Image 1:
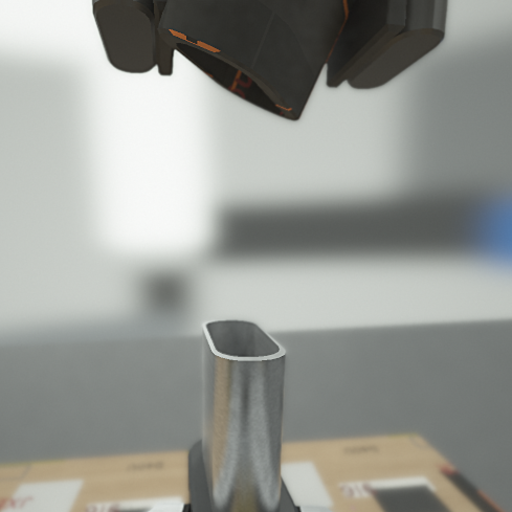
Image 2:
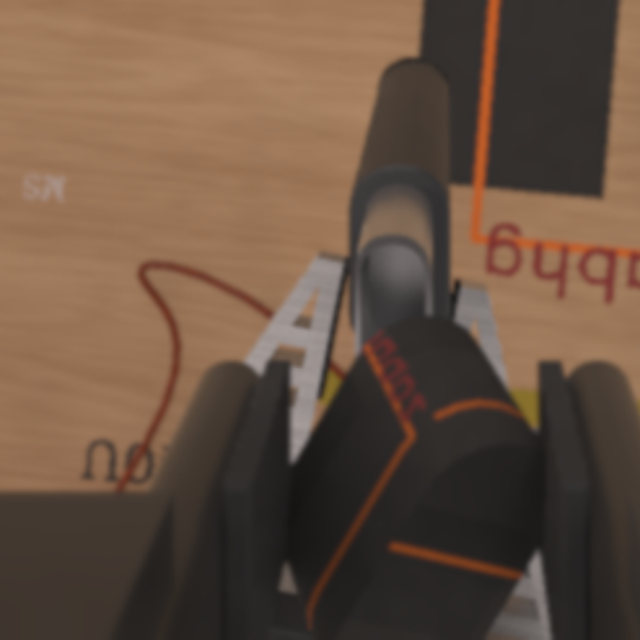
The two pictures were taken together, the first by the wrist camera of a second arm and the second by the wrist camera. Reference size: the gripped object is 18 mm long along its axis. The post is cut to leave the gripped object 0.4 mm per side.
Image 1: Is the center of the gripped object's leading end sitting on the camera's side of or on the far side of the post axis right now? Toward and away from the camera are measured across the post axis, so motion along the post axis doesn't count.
far side

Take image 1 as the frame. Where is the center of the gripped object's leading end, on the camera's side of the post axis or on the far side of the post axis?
far side

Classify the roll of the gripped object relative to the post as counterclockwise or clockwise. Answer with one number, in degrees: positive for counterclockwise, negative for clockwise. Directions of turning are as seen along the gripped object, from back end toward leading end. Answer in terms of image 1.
-29.8

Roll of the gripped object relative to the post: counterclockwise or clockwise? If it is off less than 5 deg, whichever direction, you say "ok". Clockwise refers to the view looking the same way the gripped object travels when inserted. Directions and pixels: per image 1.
clockwise

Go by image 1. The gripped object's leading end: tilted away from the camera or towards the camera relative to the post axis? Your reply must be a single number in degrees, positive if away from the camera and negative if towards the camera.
11.2

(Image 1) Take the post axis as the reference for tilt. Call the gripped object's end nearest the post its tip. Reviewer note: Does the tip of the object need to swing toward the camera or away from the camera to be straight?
The tip needs to swing 11.2° toward the camera.

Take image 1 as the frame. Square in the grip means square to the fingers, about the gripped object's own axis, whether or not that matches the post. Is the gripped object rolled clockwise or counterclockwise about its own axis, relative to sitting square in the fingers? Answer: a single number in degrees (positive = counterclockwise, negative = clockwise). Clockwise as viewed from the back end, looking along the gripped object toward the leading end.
-32.7
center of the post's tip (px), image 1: [238, 335]
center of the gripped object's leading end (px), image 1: [238, 85]
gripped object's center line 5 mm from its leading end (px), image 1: [255, 42]
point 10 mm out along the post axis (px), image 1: [239, 263]
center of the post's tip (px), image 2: [392, 324]
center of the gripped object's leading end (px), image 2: [377, 435]
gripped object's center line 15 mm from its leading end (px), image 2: [432, 551]
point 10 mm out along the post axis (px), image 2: [389, 358]
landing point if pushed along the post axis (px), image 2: [391, 309]
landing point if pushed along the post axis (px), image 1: [235, 332]

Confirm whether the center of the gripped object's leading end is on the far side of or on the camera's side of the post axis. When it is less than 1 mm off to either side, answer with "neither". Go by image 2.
camera's side

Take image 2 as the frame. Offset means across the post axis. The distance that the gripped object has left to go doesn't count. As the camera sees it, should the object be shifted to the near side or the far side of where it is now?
the far side
